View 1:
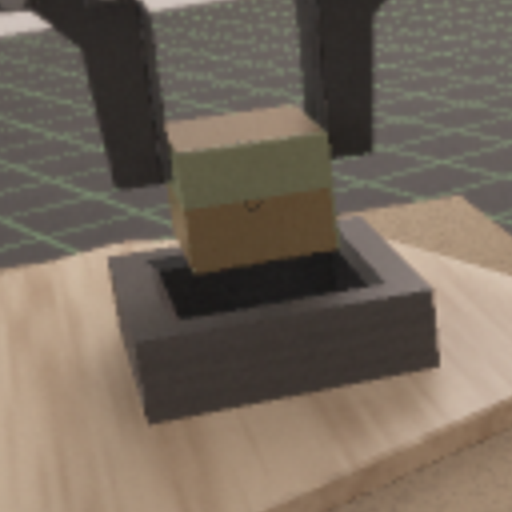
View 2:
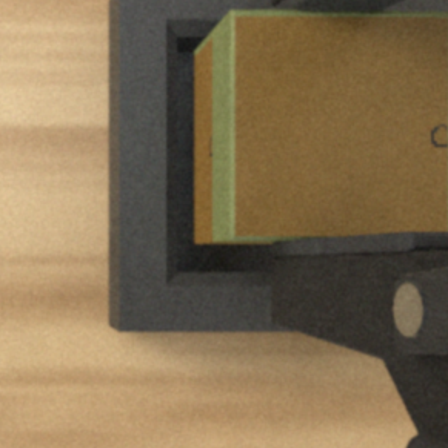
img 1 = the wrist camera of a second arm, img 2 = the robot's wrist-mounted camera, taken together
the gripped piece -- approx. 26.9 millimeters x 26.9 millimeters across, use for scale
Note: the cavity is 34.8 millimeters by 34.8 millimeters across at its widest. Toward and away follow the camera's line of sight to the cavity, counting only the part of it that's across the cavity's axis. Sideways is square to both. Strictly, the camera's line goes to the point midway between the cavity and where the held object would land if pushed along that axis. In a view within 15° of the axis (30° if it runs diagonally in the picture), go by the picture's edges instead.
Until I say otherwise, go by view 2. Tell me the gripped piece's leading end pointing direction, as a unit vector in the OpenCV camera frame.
[-0.03, -0.01, 1.00]

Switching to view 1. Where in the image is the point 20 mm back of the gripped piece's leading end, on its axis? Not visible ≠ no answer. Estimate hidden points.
(241, 140)

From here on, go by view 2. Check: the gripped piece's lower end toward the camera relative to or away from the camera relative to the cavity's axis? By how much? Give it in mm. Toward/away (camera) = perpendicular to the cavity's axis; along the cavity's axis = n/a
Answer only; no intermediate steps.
Toward, 2.5 mm

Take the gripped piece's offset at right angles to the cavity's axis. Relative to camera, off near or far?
Near

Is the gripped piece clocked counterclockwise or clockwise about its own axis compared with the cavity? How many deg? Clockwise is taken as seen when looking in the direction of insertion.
0.0°

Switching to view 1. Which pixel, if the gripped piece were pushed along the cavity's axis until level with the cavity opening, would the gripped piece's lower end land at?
(258, 267)

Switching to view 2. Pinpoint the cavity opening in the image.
(298, 153)

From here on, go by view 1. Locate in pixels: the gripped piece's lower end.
(255, 242)

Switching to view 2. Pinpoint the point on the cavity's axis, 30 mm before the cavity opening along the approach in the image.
(378, 121)

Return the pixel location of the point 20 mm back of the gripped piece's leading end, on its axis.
(339, 127)

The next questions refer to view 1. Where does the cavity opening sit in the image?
(261, 271)

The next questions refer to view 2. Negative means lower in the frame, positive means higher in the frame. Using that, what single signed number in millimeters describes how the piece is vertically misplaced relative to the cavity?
+1.2 mm

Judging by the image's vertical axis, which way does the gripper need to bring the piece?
Down

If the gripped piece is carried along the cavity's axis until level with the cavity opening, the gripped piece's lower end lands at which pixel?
(279, 152)

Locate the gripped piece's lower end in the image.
(289, 147)

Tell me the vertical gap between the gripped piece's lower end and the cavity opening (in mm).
5.0 mm

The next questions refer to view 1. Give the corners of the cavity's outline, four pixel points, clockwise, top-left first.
(156, 261), (330, 233), (373, 282), (180, 317)

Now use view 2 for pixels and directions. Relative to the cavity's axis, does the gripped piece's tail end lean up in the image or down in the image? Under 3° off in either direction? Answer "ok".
ok

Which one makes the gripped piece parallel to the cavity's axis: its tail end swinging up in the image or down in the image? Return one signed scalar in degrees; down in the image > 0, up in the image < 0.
-0.3
